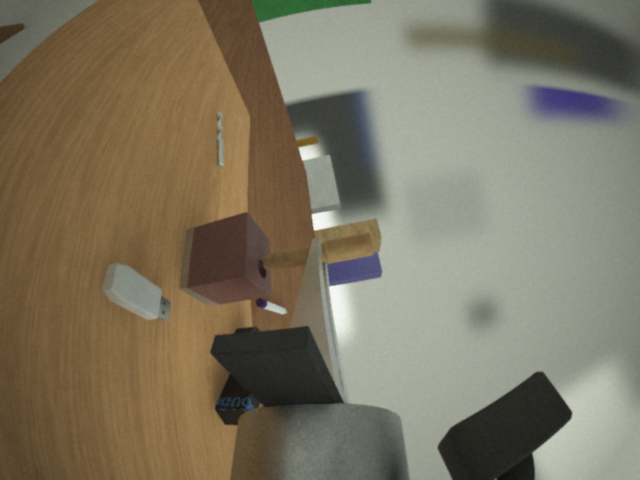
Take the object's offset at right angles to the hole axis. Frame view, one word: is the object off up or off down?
up
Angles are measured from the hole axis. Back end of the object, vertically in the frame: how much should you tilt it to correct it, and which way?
2°, up
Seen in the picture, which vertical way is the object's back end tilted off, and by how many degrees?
Down, 2°
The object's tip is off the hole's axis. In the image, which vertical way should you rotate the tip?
Down
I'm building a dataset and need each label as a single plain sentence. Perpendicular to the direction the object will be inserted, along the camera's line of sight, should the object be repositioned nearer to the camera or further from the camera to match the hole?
It should be repositioned nearer to the camera.
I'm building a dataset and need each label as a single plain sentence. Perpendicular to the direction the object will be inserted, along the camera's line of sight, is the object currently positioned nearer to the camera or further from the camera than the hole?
It is positioned further from the camera.
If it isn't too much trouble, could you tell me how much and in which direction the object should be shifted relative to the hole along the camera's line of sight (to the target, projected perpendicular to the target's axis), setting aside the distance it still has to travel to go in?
3.6 mm toward the camera
